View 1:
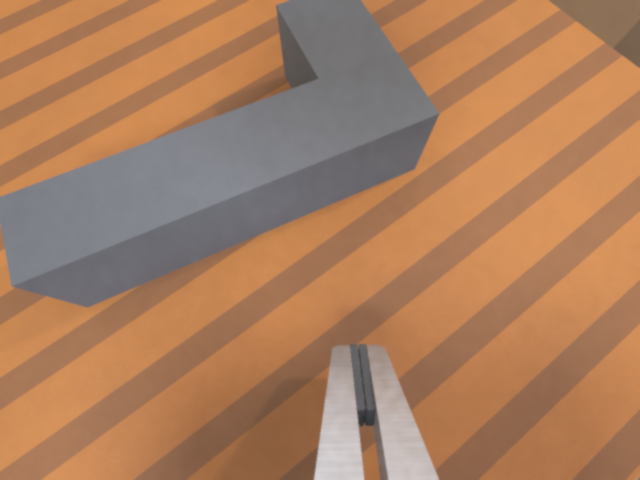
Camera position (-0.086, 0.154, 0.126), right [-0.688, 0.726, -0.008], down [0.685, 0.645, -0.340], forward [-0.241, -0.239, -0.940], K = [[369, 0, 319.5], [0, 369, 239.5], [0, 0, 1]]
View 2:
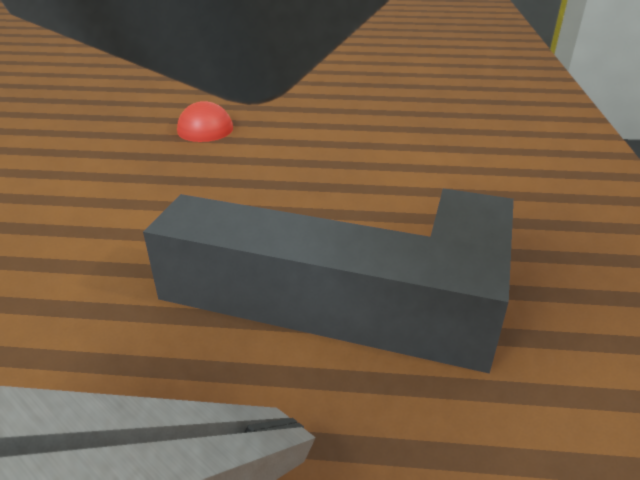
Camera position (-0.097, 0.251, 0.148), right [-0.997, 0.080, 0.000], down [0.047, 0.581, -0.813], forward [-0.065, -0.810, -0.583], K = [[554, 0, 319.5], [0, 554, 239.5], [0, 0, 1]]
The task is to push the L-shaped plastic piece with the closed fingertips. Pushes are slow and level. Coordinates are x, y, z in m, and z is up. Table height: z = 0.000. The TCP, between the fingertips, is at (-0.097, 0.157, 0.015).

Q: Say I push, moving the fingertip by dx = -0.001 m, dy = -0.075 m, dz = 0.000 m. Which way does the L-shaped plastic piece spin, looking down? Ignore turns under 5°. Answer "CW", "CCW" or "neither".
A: CW

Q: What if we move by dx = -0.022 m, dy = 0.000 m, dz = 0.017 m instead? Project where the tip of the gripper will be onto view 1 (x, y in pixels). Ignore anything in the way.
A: (418, 284)
